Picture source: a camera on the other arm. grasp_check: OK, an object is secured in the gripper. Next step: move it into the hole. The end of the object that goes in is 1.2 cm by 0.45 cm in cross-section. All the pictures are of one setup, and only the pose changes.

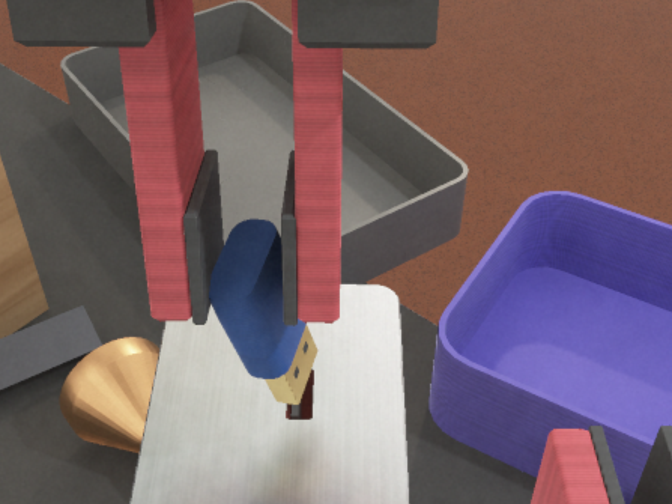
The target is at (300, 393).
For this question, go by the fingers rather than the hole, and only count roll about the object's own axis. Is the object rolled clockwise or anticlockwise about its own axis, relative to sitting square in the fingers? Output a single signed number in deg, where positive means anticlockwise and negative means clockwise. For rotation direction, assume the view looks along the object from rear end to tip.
-16

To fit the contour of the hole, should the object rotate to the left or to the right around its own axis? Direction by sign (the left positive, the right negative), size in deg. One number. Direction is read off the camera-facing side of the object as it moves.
-17
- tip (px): (297, 375)

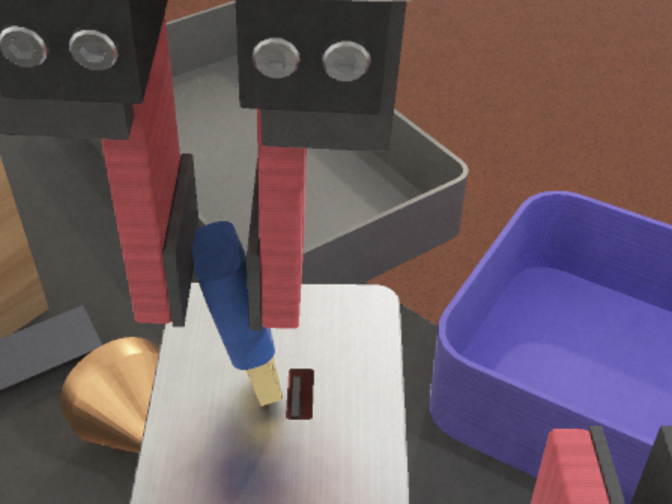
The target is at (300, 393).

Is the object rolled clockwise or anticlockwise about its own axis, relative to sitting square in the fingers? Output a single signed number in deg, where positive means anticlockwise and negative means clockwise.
12

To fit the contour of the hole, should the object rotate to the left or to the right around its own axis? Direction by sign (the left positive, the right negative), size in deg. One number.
13
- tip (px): (267, 381)

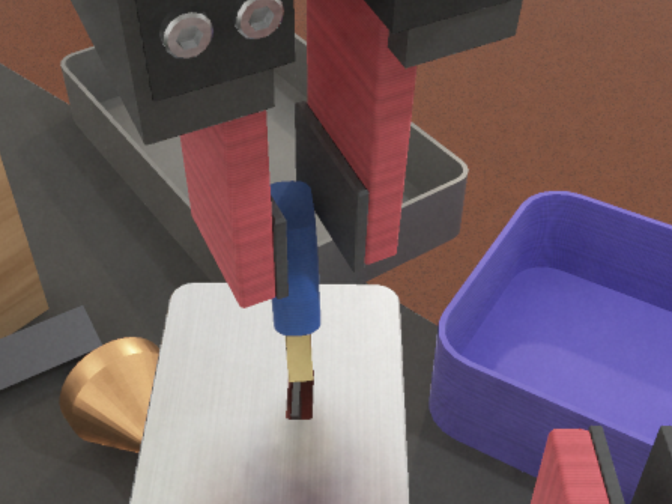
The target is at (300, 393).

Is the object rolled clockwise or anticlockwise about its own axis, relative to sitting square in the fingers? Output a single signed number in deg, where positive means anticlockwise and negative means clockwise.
-19

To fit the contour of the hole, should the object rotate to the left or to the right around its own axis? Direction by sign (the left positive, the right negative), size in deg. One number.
6
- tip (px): (298, 361)

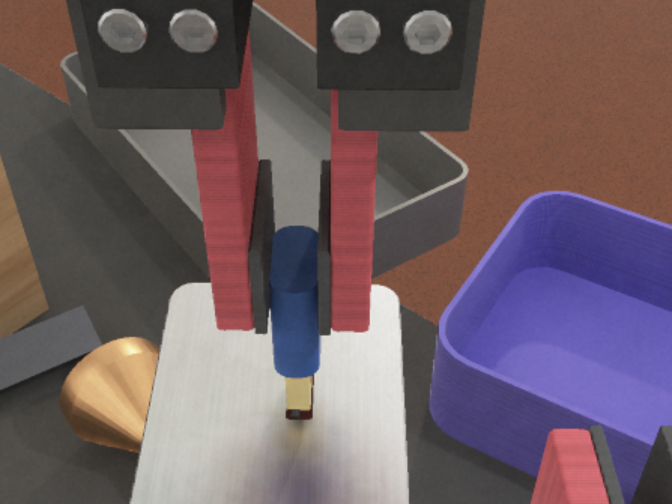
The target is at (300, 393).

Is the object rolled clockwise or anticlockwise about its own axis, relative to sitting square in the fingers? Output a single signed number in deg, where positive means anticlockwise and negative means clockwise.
0

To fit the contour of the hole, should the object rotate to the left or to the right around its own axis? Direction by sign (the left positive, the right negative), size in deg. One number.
0
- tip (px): (300, 385)

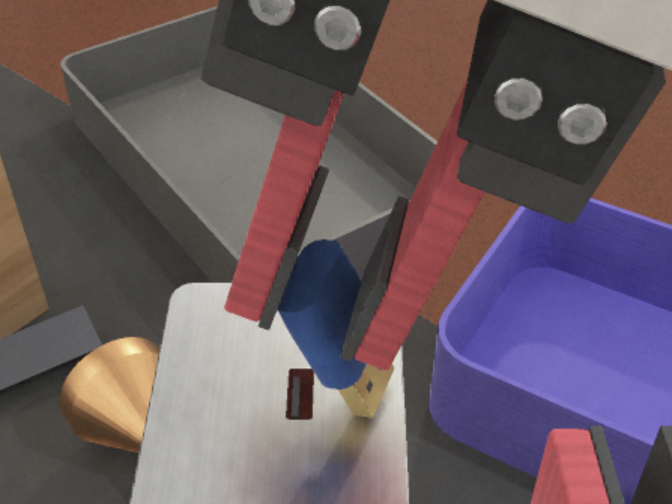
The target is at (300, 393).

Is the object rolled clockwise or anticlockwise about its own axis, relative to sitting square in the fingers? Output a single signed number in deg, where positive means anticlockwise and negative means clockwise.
-9

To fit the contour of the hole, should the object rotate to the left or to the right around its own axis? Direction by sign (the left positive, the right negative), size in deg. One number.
-23
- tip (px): (374, 391)

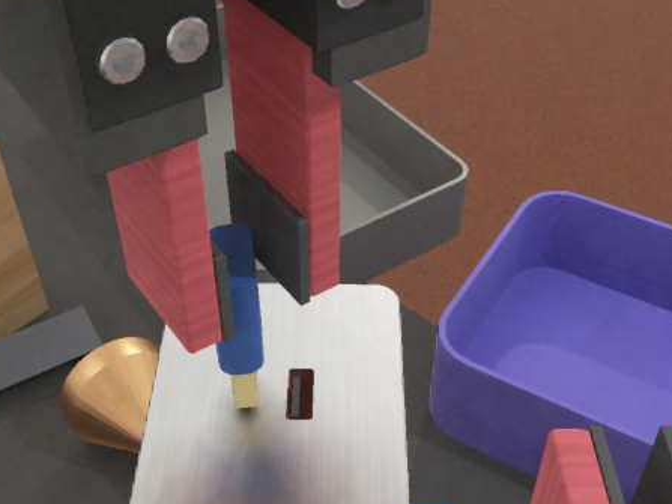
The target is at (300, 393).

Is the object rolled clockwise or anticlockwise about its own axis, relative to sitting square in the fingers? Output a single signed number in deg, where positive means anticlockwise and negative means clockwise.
-28

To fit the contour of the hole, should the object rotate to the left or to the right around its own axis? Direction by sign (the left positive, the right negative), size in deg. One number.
7
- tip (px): (246, 384)

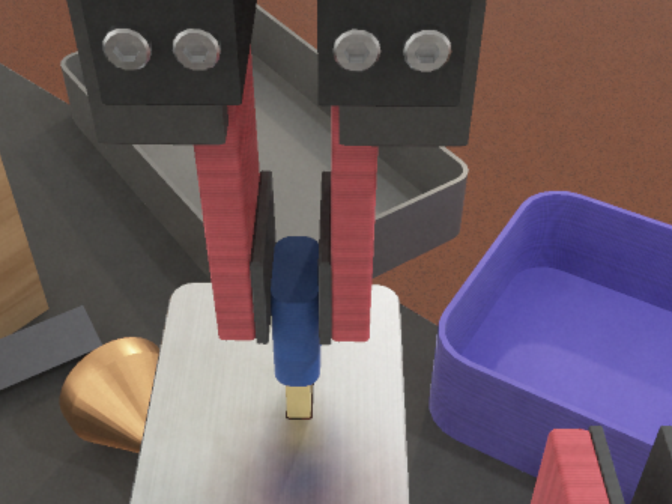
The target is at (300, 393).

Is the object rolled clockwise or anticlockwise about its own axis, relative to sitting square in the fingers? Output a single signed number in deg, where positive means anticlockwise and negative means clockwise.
0

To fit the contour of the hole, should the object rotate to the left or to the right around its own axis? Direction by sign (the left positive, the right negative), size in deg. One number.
0
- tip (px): (300, 393)

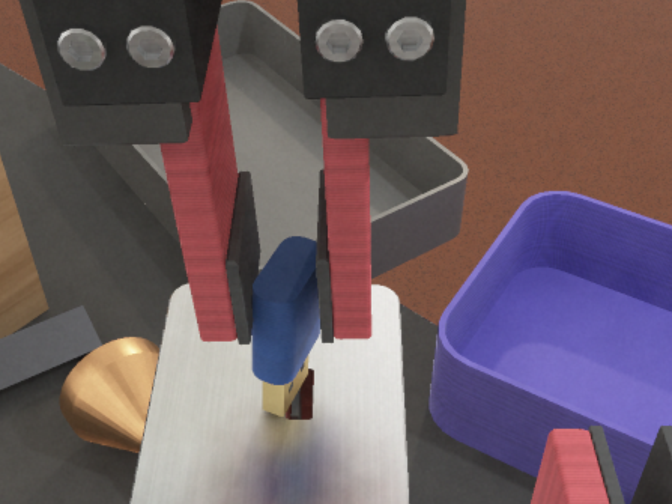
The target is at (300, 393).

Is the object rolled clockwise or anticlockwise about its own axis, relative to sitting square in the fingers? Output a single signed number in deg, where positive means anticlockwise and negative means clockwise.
-22

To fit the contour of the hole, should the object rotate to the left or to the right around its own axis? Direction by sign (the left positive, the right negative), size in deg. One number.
-22
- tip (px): (285, 391)
